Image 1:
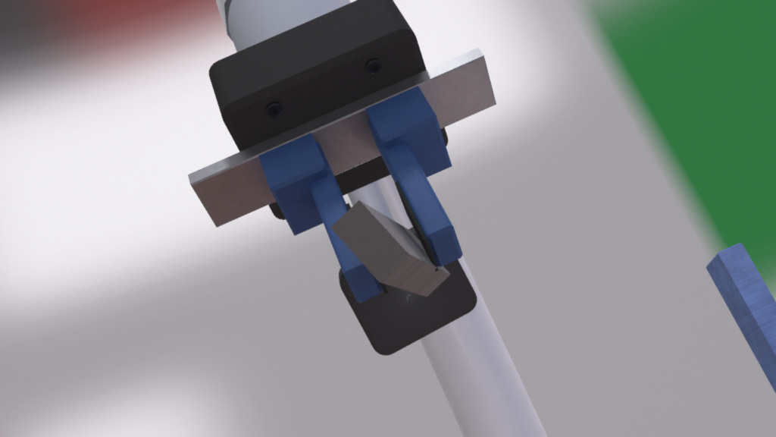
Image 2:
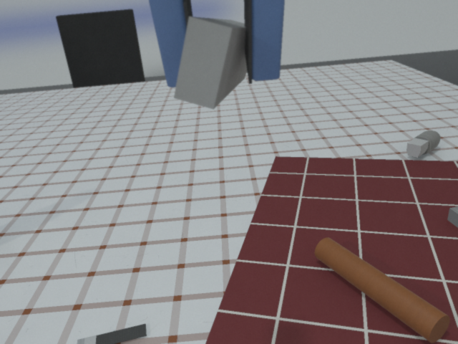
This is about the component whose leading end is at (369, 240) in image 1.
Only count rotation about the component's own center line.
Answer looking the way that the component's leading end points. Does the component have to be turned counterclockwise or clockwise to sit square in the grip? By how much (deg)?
18° counterclockwise
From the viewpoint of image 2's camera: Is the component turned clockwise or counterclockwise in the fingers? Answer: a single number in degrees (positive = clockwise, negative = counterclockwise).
18
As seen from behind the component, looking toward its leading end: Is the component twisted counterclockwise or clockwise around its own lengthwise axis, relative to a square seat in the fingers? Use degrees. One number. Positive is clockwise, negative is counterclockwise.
18
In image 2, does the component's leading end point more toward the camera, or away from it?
away
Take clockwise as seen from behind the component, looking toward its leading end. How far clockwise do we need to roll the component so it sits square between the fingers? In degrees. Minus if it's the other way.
-18
